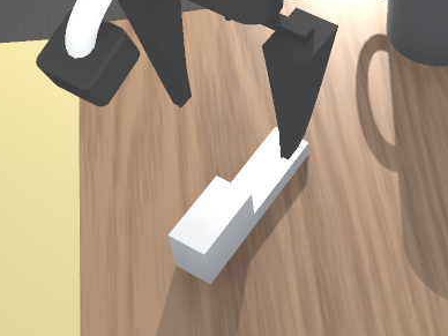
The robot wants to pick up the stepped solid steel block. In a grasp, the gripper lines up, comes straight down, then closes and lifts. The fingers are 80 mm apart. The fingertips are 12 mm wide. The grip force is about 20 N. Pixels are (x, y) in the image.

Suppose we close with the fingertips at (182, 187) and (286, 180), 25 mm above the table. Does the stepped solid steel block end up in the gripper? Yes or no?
No
